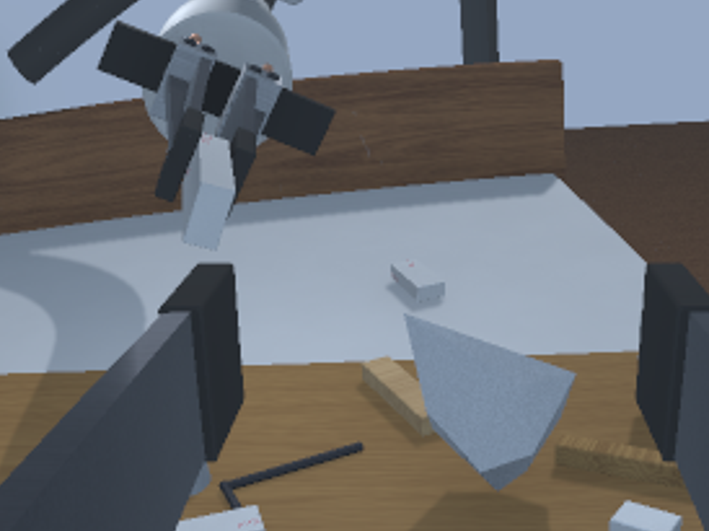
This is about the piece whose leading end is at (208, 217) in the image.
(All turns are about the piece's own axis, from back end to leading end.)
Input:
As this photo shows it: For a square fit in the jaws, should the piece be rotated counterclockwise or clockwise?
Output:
clockwise
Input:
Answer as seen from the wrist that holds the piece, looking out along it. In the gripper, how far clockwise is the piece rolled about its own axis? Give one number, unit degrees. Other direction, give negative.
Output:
5
